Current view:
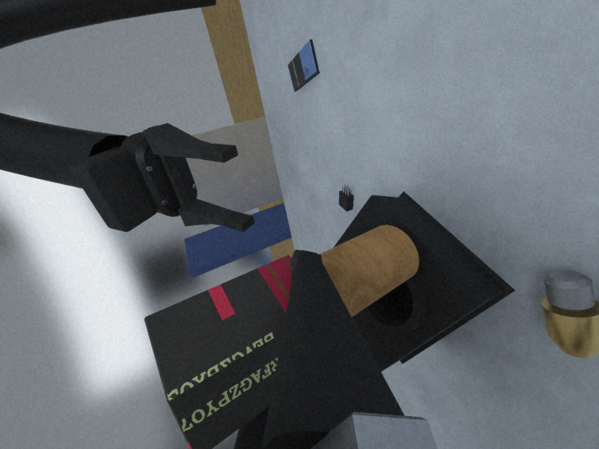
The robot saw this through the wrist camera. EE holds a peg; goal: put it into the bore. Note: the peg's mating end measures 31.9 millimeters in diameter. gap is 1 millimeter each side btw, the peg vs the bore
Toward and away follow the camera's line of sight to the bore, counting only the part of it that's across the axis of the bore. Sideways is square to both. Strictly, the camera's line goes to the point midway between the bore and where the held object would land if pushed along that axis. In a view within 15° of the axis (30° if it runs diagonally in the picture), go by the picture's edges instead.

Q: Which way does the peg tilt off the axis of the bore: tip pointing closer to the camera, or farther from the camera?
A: Closer
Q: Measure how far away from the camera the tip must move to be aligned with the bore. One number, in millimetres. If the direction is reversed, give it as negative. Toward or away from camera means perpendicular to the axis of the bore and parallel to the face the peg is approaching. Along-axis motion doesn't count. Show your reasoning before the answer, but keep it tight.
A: Tip at (391, 252), bore at (386, 297)
Gap along the axis ≈ 9.8 mm
Pushed straight in, it lands at (401, 251)
Its miss has a component of 29.5 px closer to the camera
Scale that way ≈ 1.48 px/mm
Offset = 29.5 / 1.48 = 19.9 mm
So: +19.9
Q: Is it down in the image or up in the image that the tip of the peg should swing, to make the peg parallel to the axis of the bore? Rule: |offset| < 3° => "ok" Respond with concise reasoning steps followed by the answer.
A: Tip at (391, 252)
50 mm back along its center line: (321, 291)
If it were straight, that would be at (326, 261)
The difference has a component of 27.0 px down in the image
At about 2.3 px/mm, that's 27.0 / 2.3 = 11.7 mm
Its rear end leans asin(11.7 / 50) = 14° that way, so its tip points up in the image
So: Down
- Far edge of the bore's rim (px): (364, 301)
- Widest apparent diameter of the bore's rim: 60 px
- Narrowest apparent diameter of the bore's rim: 46 px
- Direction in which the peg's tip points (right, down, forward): [0.82, -0.31, 0.48]
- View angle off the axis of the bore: 36°
